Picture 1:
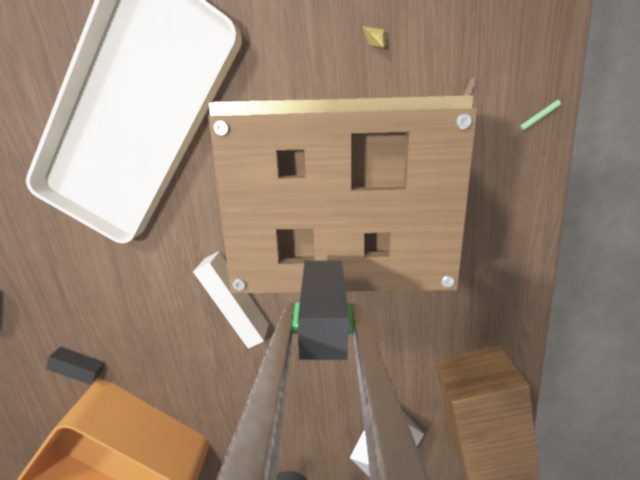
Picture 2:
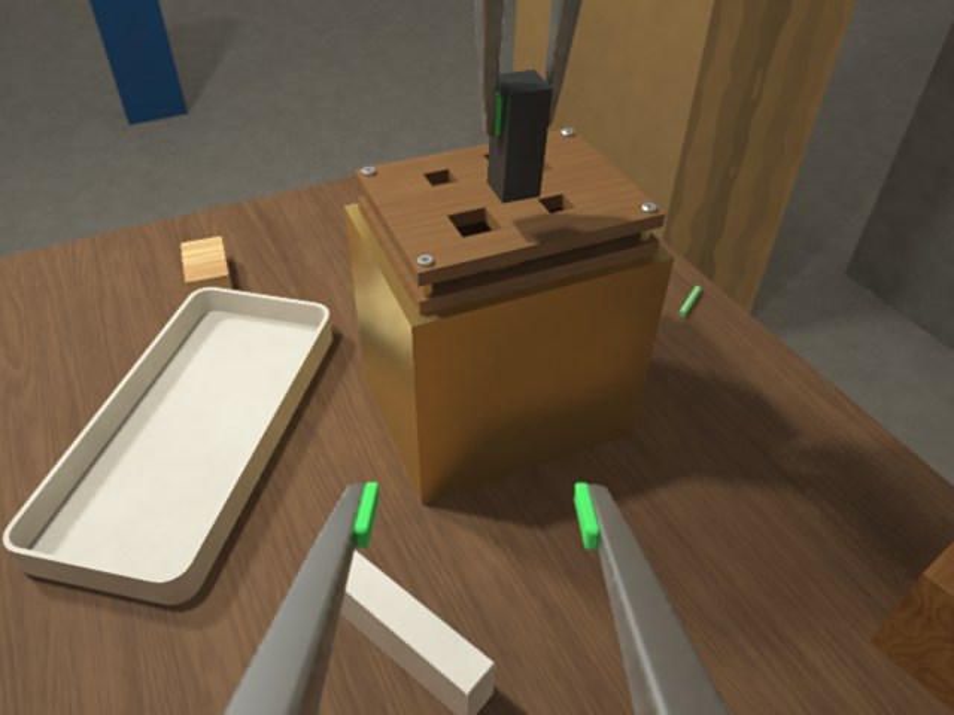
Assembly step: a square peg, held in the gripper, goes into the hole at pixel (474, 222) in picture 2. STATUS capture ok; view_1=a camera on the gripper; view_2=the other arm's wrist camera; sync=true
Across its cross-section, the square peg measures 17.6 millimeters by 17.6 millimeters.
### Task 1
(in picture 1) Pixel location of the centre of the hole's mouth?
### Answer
[295, 246]
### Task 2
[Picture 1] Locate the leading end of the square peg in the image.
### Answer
[323, 277]
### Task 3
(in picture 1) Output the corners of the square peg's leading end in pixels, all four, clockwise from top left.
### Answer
[304, 260], [342, 260], [341, 293], [304, 293]
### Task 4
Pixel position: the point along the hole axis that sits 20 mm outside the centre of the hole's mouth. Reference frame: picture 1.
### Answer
[291, 261]
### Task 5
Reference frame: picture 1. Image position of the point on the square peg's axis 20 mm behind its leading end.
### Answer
[323, 298]
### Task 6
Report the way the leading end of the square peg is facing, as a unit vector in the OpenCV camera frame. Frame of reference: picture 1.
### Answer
[0.00, -0.36, 0.93]
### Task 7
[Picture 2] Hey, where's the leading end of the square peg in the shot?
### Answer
[513, 189]
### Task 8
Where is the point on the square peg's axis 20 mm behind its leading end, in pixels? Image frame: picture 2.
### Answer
[516, 147]
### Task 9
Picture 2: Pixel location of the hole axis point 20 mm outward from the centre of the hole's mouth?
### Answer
[474, 182]
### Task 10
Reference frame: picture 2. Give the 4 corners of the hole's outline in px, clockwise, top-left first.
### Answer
[446, 215], [485, 207], [502, 228], [462, 237]
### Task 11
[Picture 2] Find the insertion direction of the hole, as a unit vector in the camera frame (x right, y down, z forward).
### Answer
[-0.02, 0.73, 0.69]
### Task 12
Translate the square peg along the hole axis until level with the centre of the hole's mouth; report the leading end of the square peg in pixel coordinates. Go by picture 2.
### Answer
[511, 225]
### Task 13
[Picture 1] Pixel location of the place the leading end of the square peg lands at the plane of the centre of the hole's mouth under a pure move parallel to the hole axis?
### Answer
[323, 262]
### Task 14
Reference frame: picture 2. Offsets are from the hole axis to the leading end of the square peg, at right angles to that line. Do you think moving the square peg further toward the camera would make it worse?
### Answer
Yes
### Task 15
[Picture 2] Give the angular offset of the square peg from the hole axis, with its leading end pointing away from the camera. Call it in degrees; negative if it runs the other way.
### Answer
1
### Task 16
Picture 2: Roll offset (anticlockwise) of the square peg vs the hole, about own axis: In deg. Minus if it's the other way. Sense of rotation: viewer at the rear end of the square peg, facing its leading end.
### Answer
-2
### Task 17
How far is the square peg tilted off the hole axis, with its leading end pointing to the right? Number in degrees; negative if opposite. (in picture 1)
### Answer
-1
